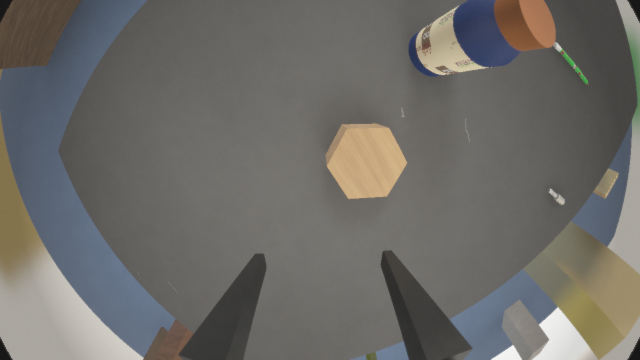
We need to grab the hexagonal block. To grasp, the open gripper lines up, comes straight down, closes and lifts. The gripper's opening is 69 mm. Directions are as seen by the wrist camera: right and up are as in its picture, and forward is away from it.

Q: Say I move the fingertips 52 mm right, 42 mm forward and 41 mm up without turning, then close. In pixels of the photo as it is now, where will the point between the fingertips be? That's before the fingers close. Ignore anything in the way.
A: (390, 187)

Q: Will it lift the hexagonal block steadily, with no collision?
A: No.

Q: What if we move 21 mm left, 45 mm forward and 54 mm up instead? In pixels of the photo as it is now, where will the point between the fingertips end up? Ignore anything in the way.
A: (294, 170)

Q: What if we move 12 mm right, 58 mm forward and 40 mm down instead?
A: (335, 279)

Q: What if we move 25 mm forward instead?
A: (322, 247)
